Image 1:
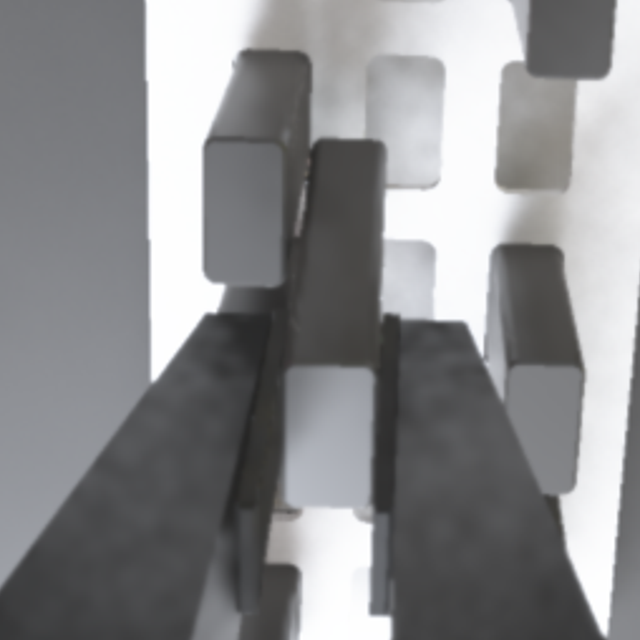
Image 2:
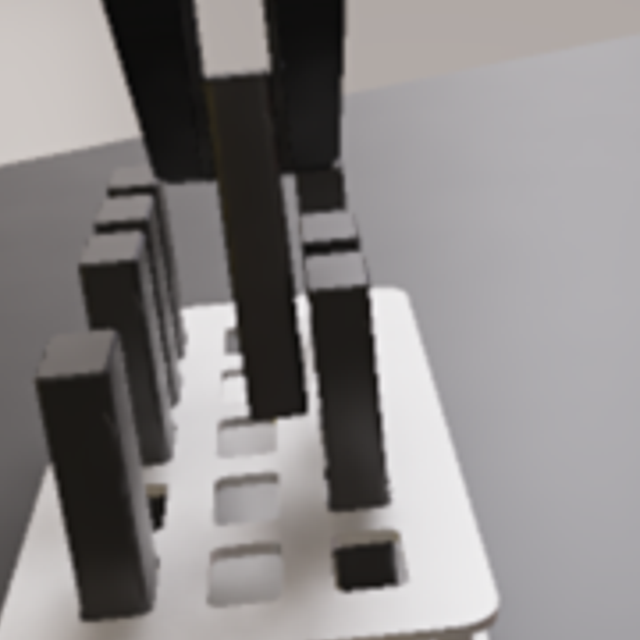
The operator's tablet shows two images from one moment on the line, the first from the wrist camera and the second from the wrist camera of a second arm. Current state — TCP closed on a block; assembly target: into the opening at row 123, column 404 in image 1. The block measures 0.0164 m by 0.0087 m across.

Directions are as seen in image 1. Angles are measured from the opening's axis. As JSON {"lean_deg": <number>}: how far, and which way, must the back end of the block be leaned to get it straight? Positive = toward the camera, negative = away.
{"lean_deg": 7}

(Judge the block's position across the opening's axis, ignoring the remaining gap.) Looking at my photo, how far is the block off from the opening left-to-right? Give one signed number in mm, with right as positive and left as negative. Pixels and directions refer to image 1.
-5.9 mm

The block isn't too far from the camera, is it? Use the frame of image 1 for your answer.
Yes, it is.
